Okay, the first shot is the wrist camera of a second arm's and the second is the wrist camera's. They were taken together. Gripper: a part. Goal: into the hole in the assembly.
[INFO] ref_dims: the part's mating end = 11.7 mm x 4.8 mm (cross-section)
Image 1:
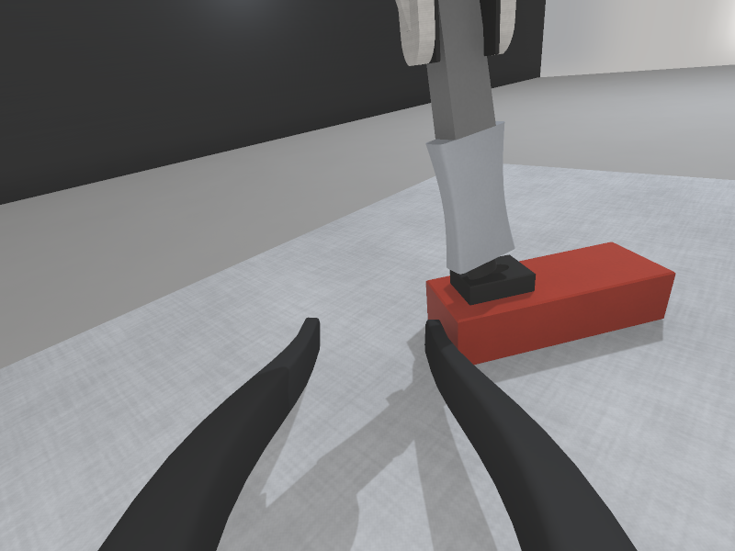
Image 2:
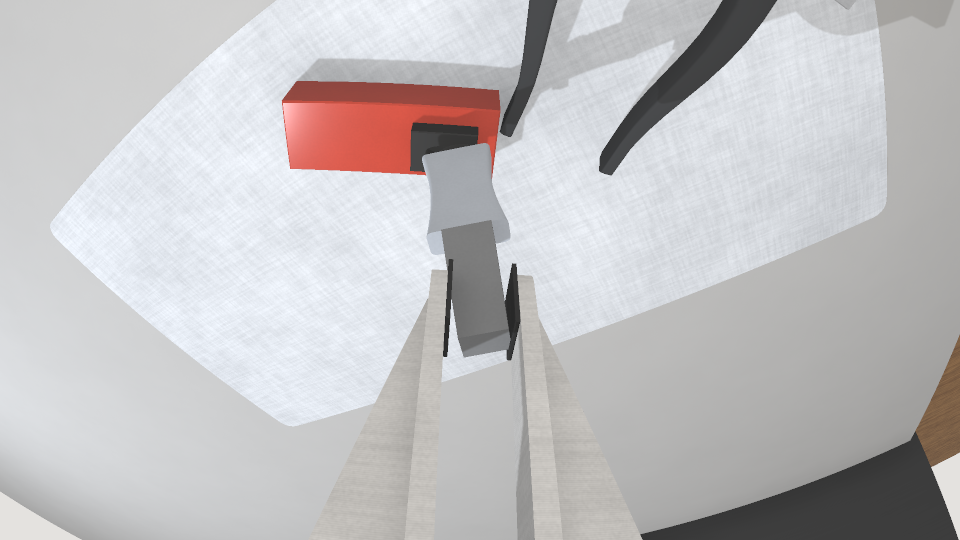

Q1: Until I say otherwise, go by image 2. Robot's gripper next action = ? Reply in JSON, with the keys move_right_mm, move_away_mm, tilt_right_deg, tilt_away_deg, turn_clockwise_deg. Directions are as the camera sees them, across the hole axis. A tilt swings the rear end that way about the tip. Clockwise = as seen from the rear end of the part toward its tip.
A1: {"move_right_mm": -4.3, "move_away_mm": 2.5, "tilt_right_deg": -7, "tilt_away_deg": -2, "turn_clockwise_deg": 14}
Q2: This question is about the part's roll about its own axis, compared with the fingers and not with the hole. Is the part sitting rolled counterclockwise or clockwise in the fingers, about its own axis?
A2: counterclockwise
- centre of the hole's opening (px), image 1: (491, 269)
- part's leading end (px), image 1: (482, 272)
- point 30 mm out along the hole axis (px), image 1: (493, 185)
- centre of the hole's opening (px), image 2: (443, 153)
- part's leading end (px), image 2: (455, 150)
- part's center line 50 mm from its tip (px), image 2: (469, 243)
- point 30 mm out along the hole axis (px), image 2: (438, 201)
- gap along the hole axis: 0.8 mm
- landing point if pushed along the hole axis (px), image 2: (455, 149)
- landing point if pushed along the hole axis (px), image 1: (482, 274)
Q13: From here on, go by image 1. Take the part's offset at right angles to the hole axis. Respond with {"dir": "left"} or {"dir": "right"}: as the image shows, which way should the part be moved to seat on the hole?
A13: {"dir": "right"}
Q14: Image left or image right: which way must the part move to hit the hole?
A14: Image right
